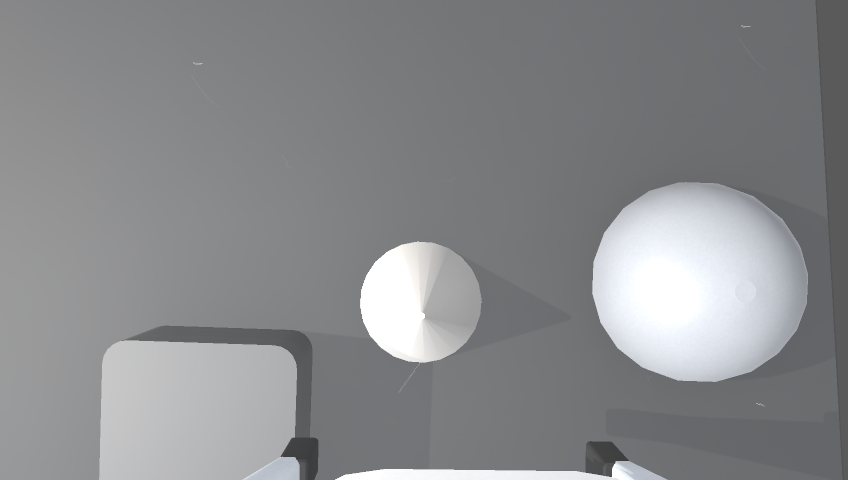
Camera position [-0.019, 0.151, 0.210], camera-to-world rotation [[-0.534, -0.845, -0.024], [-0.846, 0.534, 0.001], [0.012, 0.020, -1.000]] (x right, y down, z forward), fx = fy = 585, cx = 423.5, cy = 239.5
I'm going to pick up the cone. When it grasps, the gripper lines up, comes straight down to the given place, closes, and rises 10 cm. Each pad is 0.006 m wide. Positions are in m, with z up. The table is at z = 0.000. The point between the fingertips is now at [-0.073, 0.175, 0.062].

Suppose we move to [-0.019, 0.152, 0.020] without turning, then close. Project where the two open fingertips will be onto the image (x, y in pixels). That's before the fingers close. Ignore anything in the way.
[310, 227] and [519, 230]

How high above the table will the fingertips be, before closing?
0.020 m

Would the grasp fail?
Yes.
